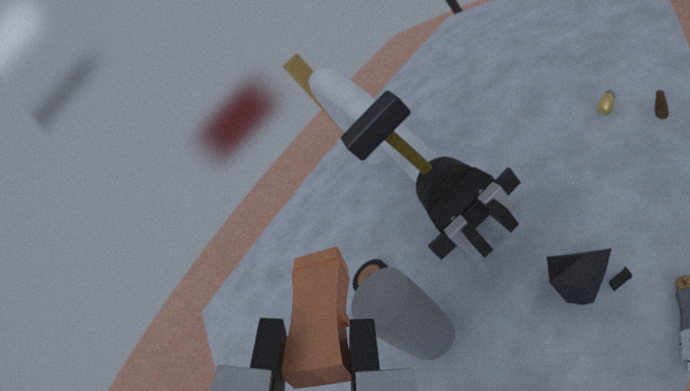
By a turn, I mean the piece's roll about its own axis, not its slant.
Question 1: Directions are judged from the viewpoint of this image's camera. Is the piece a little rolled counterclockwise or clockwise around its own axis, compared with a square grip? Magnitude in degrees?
Counterclockwise, 20 degrees
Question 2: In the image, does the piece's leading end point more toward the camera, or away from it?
Away
